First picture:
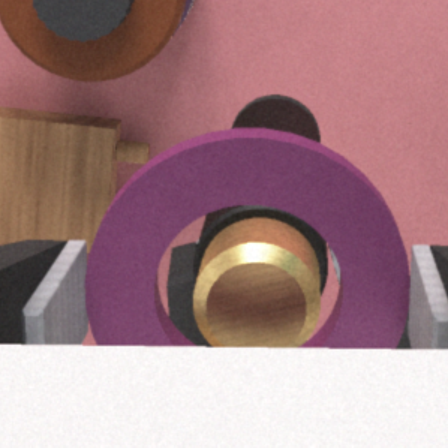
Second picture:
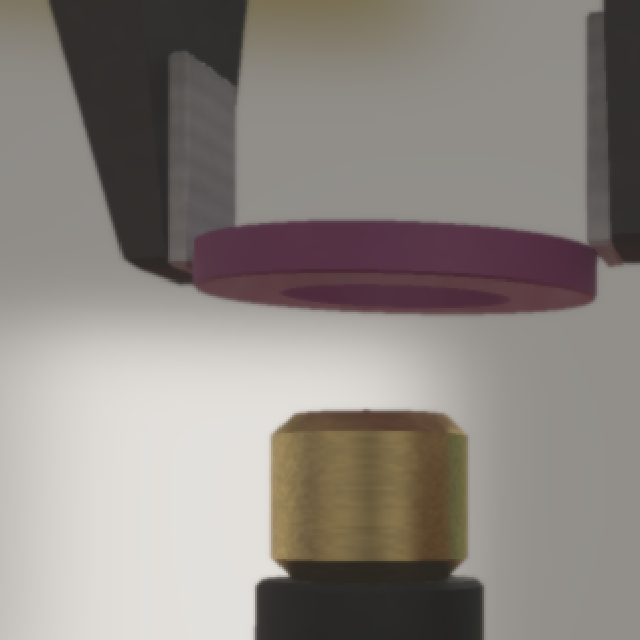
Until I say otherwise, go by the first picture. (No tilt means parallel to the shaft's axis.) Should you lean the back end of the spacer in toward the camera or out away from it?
toward
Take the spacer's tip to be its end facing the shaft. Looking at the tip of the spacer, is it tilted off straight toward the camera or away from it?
Toward
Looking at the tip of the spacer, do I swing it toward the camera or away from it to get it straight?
Away
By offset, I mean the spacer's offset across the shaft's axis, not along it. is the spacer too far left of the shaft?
yes
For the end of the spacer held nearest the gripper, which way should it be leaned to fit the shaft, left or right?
left
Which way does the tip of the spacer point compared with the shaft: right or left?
Left
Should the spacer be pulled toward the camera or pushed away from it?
pushed
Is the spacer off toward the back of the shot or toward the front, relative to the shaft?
Toward the front
